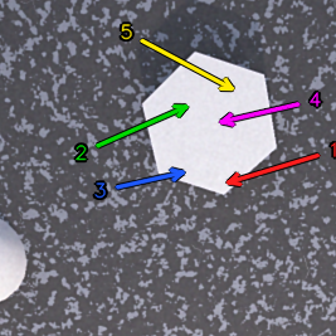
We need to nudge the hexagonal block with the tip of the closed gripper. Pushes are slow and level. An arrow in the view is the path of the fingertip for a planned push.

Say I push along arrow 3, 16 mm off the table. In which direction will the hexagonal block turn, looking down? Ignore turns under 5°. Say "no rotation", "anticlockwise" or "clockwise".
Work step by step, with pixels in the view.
The push goes from (117, 187) to (182, 172).
In the view, it goes mostly right.
The center of mass is at (209, 126).
The push's line passes below the center of mass.
Pushing right, below the center of mass, turns it counterclockwise.
Answer: anticlockwise
